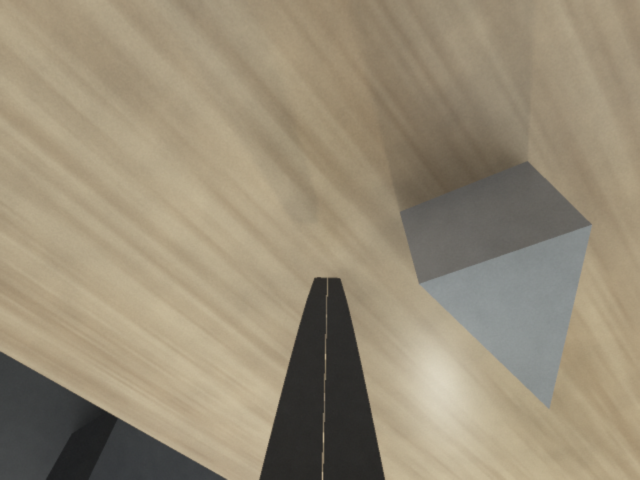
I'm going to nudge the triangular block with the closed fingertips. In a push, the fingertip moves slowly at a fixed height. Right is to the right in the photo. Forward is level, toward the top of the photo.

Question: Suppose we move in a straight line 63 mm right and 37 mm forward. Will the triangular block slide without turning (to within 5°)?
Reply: No.

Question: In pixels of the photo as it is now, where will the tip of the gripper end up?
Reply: (532, 197)

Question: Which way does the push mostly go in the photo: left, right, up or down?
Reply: right

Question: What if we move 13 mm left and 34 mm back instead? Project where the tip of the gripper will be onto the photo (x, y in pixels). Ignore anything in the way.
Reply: (294, 347)
